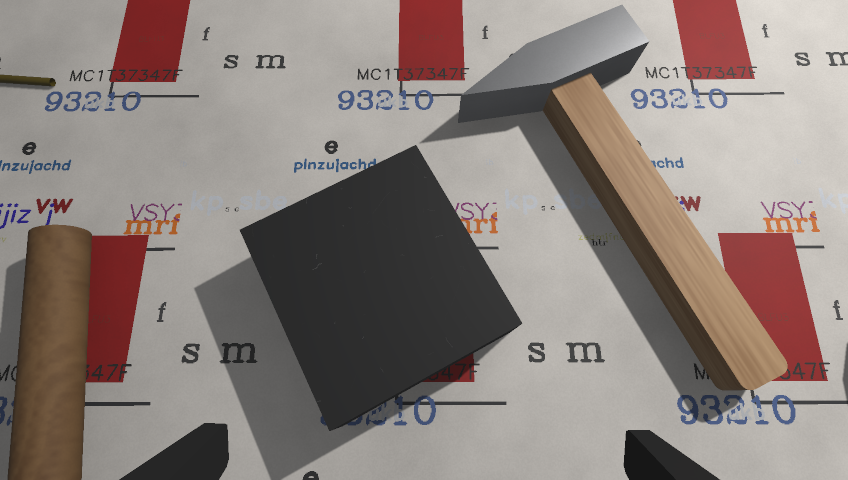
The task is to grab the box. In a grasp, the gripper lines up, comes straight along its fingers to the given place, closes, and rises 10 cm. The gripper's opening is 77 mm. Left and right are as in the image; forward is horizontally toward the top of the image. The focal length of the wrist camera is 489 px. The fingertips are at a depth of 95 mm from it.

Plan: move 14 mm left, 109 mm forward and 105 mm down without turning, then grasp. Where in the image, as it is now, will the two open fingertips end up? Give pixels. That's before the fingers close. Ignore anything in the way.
(313, 168) and (478, 170)

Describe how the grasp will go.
It slips out as the fingers close.

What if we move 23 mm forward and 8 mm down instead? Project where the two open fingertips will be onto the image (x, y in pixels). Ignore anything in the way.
(254, 330) and (597, 335)

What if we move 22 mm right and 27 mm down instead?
(359, 431) and (671, 436)

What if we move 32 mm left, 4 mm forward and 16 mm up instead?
(1, 423) and (463, 430)

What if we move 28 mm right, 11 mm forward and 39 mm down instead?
(387, 387) and (667, 391)
